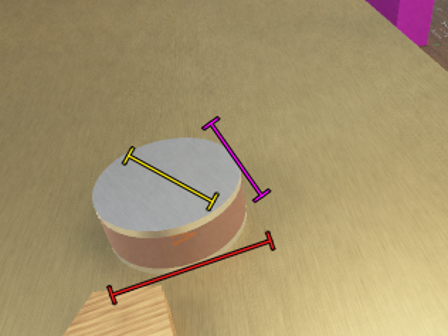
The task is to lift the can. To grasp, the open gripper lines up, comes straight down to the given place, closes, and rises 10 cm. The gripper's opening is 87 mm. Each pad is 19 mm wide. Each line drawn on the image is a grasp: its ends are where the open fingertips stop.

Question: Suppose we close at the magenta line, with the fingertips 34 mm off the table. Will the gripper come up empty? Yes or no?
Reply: Yes
